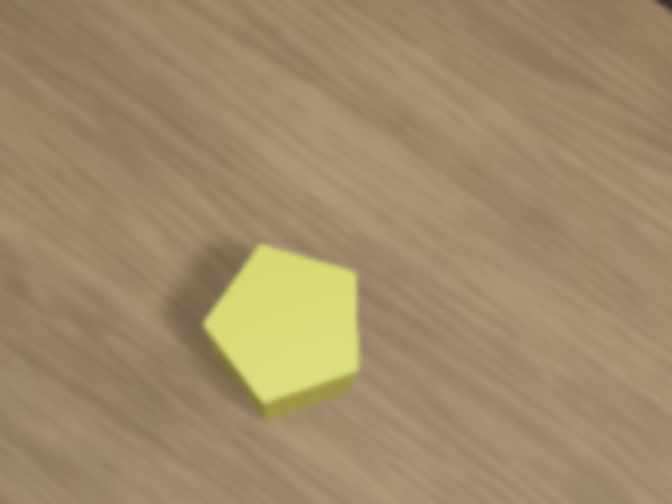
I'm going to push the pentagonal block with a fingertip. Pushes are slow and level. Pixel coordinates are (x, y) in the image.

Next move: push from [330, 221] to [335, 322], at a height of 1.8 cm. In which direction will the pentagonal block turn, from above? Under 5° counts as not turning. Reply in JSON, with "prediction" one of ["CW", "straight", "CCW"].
{"prediction": "CW"}
